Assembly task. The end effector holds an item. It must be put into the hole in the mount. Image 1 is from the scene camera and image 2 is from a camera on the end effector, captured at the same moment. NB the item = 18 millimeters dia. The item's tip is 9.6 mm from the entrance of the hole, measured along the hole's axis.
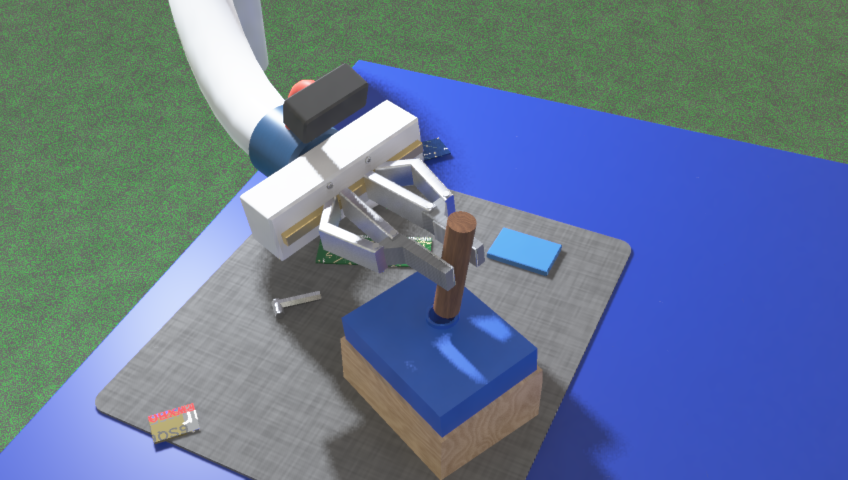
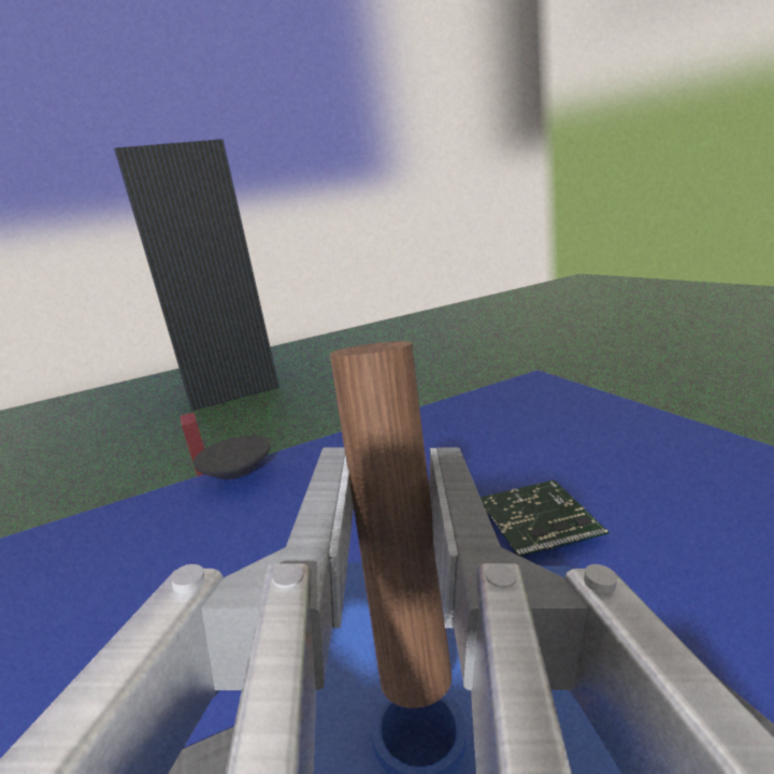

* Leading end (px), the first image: x=446, y=307
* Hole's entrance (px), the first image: x=442, y=313
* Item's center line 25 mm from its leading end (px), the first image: x=450, y=283
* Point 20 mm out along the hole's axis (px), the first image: x=440, y=293
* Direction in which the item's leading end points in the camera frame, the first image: [-0.09, 0.67, 0.73]
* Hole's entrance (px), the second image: x=418, y=725
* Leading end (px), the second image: x=415, y=677
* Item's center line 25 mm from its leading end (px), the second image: x=403, y=588
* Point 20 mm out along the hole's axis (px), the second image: x=415, y=664
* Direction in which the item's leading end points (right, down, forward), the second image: [0.13, 0.97, 0.19]
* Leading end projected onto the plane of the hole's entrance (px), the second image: x=417, y=705
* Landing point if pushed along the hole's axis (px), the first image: x=447, y=317

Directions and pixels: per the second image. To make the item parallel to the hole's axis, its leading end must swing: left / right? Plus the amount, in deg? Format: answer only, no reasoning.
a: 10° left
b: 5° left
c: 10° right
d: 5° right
b

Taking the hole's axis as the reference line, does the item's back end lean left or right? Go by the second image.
Left

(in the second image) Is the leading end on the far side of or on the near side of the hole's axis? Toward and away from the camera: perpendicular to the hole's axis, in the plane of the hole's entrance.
Far side

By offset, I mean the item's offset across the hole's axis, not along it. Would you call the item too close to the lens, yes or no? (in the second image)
No

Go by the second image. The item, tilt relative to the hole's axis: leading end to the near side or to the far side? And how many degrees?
Near side, 9°

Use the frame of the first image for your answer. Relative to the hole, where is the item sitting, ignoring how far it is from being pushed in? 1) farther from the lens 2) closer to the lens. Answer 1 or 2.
2

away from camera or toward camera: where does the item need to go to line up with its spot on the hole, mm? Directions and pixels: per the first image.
away from camera, 4 mm

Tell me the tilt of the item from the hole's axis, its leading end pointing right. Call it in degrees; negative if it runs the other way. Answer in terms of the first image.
-9
